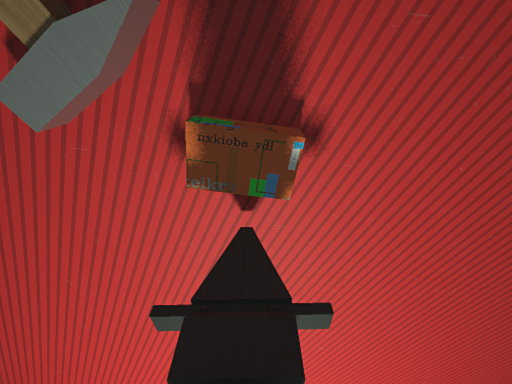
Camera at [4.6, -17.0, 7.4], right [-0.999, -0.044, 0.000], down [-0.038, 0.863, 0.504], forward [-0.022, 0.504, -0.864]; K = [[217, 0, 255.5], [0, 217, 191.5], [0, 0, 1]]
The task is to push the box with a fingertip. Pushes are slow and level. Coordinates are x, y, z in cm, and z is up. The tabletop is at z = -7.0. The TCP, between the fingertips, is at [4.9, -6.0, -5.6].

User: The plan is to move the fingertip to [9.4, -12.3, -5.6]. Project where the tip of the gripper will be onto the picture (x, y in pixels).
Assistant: [176, 148]

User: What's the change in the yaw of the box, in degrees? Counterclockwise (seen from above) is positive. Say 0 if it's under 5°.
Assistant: -31

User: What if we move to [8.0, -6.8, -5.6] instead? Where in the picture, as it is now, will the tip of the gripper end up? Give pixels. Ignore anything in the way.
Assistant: [204, 219]
